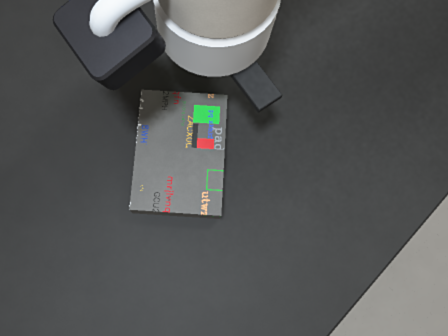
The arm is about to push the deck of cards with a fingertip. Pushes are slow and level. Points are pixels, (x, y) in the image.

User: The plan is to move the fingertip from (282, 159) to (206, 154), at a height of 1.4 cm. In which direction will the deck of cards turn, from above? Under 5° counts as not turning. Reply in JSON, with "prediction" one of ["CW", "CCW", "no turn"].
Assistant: {"prediction": "no turn"}
